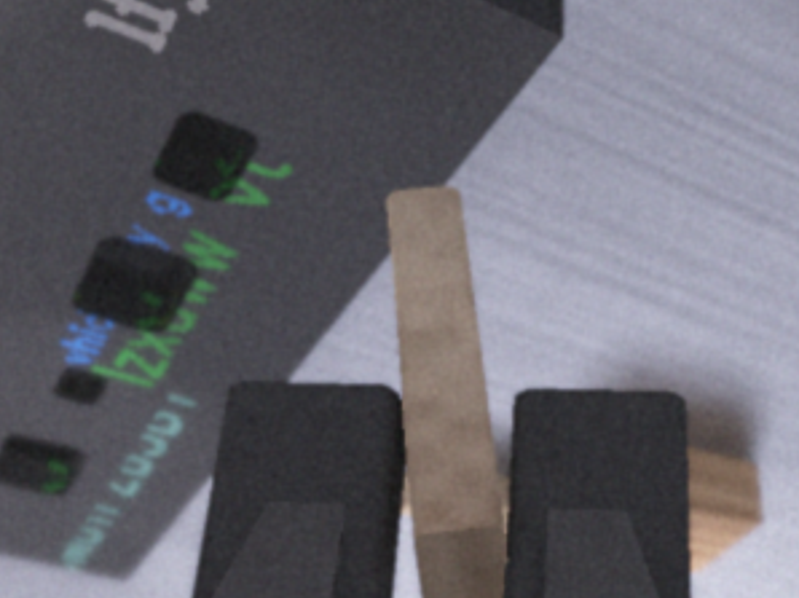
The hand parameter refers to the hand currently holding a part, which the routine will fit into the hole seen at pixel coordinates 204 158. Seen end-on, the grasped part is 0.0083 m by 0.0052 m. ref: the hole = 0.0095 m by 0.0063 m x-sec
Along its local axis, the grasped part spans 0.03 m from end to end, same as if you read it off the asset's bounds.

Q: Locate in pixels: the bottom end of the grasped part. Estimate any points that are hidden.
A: [428, 234]

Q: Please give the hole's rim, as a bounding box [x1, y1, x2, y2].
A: [147, 106, 265, 206]

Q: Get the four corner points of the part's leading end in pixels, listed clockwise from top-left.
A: [386, 191], [460, 185], [466, 273], [397, 280]

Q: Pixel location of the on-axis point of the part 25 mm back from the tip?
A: [456, 507]

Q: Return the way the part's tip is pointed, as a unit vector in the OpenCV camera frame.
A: [-0.13, -0.75, 0.65]

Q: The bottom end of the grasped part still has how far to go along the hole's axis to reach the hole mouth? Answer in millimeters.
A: 10 mm

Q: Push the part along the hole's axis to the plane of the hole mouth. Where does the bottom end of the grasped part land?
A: [435, 130]

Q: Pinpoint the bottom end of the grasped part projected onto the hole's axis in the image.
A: [186, 260]

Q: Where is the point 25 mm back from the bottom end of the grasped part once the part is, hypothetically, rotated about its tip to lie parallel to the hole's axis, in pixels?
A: [406, 549]

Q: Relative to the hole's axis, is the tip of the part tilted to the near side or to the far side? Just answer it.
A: far side

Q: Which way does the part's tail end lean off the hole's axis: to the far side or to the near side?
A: near side

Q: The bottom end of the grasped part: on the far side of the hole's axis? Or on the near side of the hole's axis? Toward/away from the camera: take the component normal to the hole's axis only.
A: near side

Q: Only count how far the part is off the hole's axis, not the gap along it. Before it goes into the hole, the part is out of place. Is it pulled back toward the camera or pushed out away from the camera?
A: Pulled back

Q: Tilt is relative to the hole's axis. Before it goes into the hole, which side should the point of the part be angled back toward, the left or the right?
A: It should be angled back toward the right.

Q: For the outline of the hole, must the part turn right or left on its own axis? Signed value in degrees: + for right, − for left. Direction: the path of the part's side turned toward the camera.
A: 31

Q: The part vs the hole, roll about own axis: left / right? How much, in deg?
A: left, 31°

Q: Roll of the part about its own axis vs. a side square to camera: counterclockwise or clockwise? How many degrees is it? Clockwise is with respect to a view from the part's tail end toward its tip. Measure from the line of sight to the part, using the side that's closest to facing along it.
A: 0°
